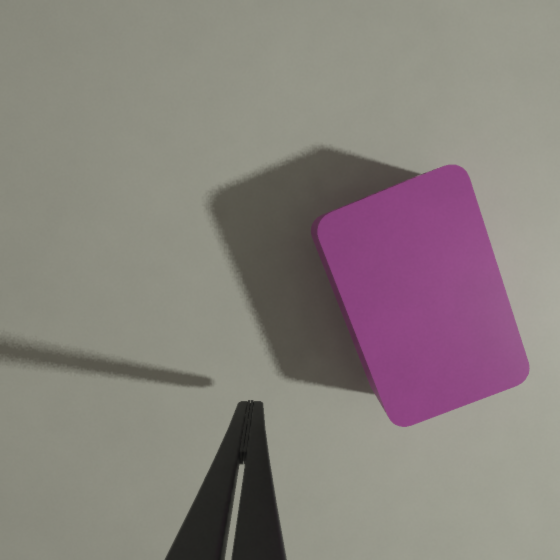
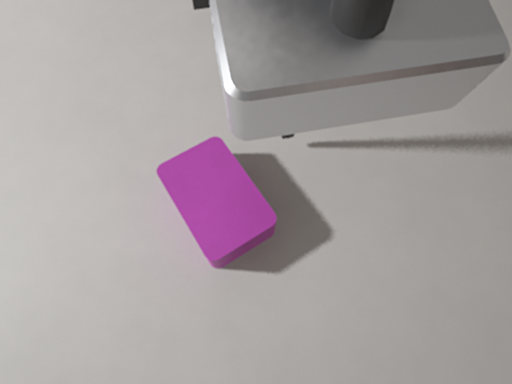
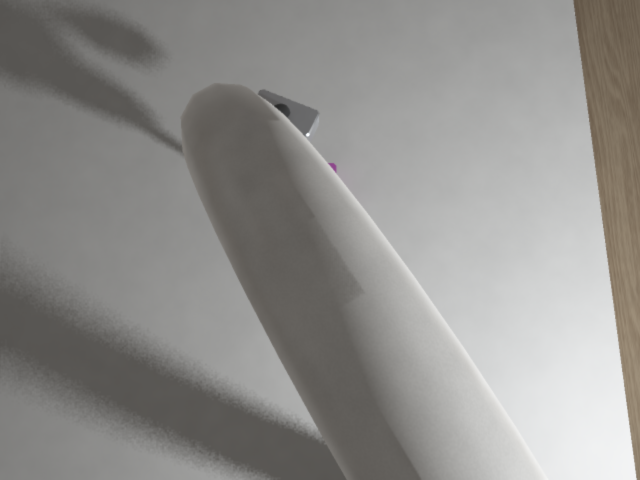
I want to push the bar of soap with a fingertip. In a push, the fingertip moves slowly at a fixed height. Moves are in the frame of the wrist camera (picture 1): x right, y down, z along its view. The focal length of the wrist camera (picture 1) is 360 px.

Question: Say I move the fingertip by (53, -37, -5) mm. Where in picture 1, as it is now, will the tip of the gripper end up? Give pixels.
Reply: (397, 305)

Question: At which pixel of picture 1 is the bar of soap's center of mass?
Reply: (413, 296)

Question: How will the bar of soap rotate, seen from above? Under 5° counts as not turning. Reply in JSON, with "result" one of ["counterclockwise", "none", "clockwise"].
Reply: {"result": "none"}
